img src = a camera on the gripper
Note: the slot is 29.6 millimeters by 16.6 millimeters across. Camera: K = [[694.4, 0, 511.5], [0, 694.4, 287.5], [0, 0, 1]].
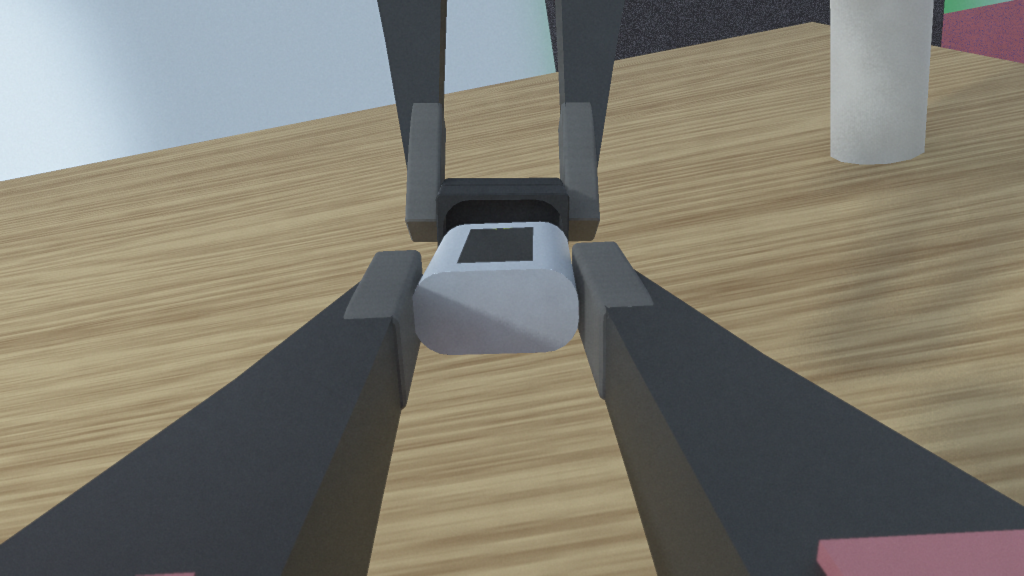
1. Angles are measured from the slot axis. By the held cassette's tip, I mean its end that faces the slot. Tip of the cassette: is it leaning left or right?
Right.
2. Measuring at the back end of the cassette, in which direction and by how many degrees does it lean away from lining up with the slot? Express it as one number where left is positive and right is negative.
+2.8°
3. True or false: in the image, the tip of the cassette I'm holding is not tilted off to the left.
True
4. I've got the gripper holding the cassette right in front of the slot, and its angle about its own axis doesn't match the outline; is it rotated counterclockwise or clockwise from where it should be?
It's rotated 2.4° counterclockwise from where it should be.
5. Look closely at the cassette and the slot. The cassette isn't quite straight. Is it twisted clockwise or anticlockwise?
anticlockwise
